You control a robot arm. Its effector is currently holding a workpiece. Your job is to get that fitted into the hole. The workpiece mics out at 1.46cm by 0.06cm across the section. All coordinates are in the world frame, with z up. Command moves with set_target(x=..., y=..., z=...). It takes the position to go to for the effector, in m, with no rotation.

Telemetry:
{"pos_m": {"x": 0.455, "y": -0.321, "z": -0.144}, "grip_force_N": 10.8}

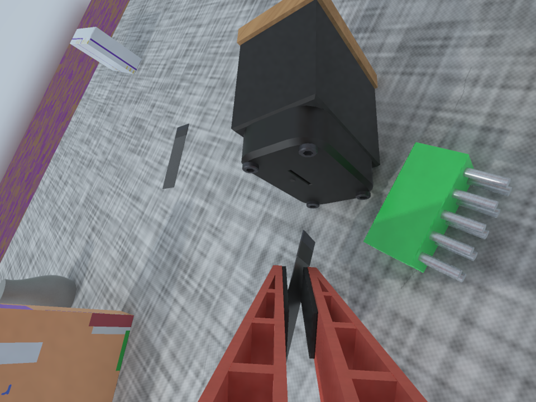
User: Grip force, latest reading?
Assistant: 10.8 N
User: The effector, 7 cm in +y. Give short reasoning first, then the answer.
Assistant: Now at {"x": 0.455, "y": -0.321, "z": -0.144}
Move by {"x": 0.000, "y": 0.070, "z": 0.000}
x: 0.455 + 0.000 = 0.455
y: -0.321 + 0.070 = -0.251
z: -0.144 + 0.000 = -0.144
So: set_target(x=0.455, y=-0.251, z=-0.144)
